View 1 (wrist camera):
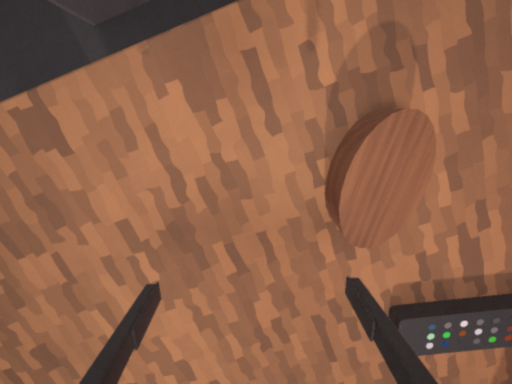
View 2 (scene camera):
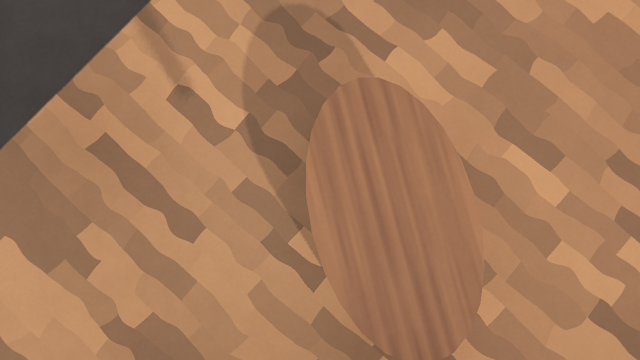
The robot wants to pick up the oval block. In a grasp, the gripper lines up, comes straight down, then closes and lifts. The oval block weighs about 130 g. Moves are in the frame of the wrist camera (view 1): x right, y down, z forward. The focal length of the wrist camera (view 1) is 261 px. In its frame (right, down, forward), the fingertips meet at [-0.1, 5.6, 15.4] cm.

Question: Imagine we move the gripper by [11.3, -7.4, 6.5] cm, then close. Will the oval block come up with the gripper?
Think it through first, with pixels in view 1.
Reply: Open fingertips: [324, 171] and [453, 168]
Their height above the table: 1.3 cm
Way in: clear.
The fingers overlap it by 2.7 cm from their tips.
Width at the pads: 6.4 cm
Once gripped, the pads press on it about 5° from head-on.
Weight: about 130 g
Center of mass: [373, 177], 0.4 cm horizontally from the middle of where it's gripped
The pads can hold that.
Answer: Yes.
